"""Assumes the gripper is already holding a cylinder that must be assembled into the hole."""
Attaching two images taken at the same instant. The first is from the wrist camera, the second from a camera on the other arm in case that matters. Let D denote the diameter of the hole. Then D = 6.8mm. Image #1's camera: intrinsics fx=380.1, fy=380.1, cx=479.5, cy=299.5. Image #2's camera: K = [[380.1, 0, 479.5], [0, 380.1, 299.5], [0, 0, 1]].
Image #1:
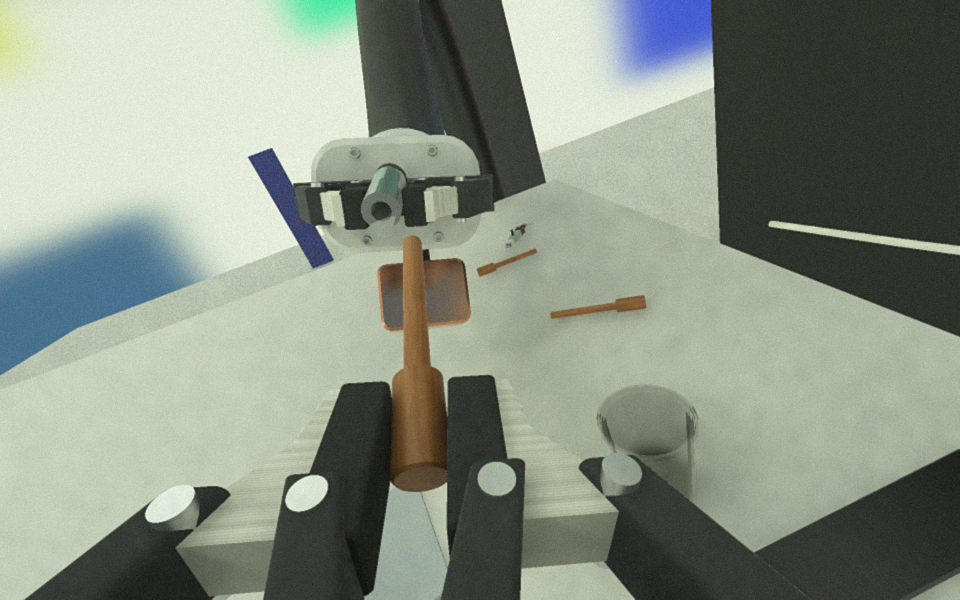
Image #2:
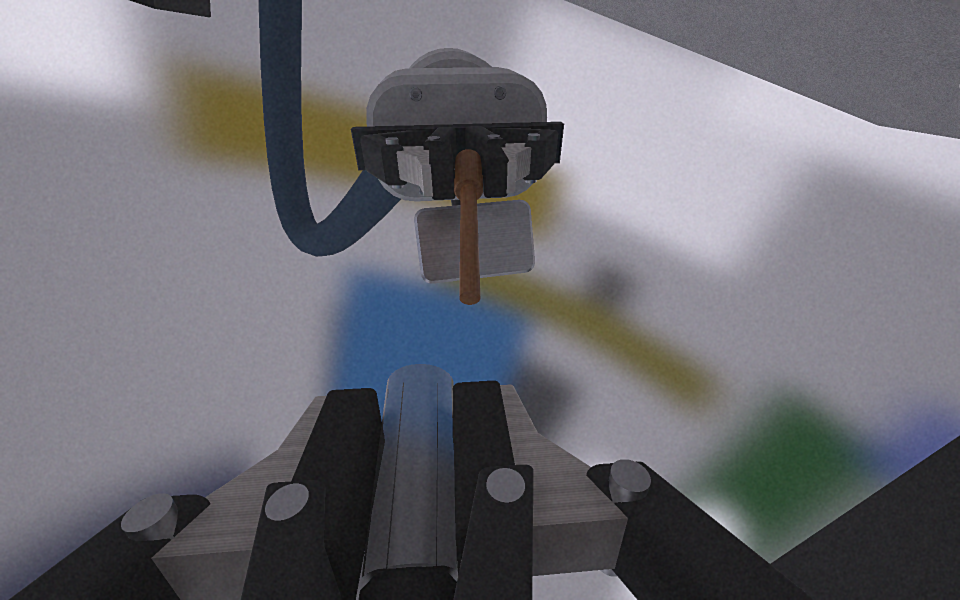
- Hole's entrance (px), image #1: (381, 211)
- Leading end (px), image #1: (412, 243)
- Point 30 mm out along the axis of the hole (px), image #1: (368, 252)
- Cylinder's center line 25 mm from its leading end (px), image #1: (414, 304)
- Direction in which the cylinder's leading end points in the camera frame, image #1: [-0.15, -0.66, 0.74]
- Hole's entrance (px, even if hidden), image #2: (420, 385)
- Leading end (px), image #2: (469, 298)
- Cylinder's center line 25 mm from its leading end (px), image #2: (469, 232)
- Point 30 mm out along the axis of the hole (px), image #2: (425, 287)
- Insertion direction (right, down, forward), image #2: [0.08, 0.65, -0.75]
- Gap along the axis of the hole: 24.6 mm
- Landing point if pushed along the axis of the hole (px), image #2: (477, 380)
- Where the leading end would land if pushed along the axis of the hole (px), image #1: (415, 211)

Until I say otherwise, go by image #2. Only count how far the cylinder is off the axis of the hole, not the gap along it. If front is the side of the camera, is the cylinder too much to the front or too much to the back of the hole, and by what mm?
Too much to the front, 1.0 mm.

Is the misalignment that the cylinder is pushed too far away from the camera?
No

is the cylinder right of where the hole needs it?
yes

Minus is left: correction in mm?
-10.9 mm

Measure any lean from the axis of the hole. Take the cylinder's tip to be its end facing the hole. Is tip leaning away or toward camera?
away

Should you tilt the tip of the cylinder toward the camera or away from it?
toward

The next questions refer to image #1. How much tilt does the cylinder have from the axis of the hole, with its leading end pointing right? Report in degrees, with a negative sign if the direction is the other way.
-5

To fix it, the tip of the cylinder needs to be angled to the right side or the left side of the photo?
It needs to be angled to the right side.

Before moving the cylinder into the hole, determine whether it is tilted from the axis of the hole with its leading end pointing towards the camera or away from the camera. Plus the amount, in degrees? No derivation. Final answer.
7° towards

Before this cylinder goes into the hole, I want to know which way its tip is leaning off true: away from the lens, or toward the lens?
Toward the lens
